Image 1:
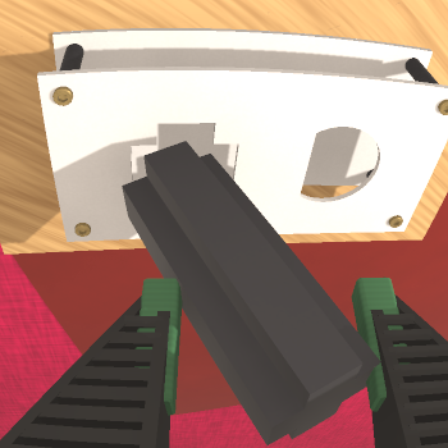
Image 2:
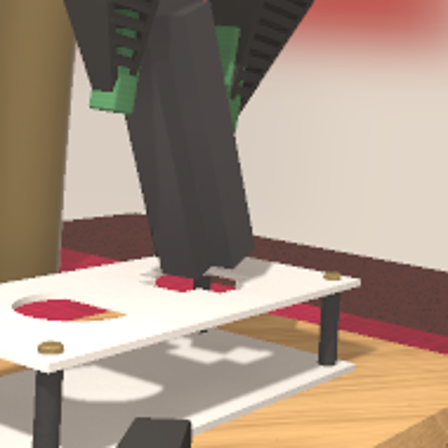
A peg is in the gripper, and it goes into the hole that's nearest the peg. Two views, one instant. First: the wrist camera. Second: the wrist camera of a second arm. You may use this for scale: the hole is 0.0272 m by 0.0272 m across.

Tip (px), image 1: (169, 184)
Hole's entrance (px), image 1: (184, 166)
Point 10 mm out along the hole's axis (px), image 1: (186, 192)
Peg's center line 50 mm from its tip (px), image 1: (278, 339)
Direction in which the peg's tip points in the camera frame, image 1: [-0.49, -0.70, 0.52]
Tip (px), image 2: (205, 252)
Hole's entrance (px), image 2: (196, 279)
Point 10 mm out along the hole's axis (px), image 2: (198, 240)
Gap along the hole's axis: 6.2 mm
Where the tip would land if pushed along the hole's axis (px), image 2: (204, 276)
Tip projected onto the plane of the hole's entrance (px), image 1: (167, 169)
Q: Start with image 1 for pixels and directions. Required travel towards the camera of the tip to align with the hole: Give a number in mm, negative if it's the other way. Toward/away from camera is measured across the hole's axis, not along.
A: 0.4
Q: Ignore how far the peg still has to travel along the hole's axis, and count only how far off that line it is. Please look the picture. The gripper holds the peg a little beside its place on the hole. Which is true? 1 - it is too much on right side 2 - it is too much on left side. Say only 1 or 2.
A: 2
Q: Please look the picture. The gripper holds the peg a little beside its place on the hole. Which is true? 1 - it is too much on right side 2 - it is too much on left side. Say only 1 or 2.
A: 2
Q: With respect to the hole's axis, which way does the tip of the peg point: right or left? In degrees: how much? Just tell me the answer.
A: Left, 22 degrees
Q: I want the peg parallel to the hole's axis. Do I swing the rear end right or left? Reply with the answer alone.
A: Left
